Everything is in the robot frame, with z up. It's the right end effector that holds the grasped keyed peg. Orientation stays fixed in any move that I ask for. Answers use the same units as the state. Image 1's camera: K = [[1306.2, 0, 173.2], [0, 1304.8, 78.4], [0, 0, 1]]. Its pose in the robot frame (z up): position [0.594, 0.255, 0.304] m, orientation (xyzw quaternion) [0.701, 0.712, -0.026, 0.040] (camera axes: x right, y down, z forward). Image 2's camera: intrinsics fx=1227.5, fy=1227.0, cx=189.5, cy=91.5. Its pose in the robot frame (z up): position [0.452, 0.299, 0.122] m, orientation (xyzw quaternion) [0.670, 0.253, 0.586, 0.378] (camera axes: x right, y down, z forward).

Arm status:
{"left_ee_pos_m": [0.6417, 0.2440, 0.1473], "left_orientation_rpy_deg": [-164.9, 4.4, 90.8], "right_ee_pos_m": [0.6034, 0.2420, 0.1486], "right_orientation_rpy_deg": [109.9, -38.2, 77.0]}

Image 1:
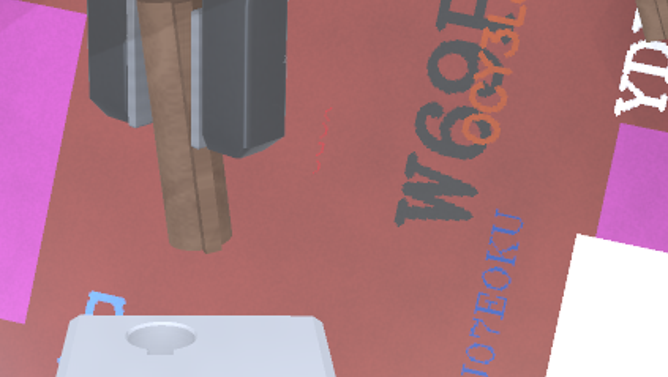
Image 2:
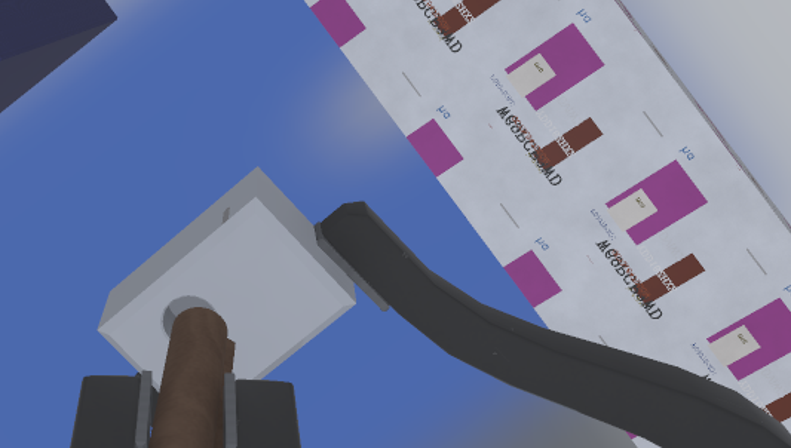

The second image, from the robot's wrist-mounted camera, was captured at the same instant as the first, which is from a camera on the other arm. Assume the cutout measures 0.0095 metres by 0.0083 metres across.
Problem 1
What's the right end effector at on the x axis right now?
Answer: 0.6034 m
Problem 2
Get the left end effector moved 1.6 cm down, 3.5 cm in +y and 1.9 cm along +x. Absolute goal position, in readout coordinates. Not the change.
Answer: [0.6607, 0.2790, 0.1313]
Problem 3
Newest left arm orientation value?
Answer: [-164.9, 4.4, 90.8]
